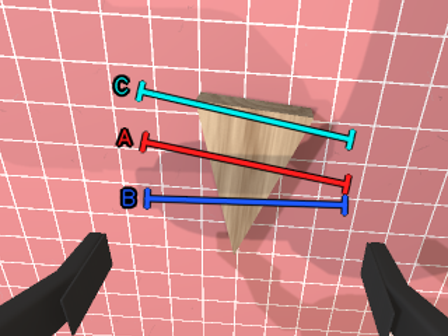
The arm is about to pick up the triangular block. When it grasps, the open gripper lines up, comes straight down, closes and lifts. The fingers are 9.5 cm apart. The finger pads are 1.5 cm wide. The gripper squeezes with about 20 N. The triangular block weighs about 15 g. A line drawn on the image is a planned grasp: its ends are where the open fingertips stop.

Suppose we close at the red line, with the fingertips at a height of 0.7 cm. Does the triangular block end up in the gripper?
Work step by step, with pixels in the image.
Open fingertips: [144, 142] and [346, 184]
Way in: clear.
The fingers overlap it by 0.6 cm from their tips.
Width at the pads: 3.5 cm
Once gripped, the pads press on it about 15° from head-on.
Weight: about 15 g
Center of mass: [247, 159], 0.2 cm horizontally from the middle of where it's gripped
The pads can hold that.
Answer: Yes
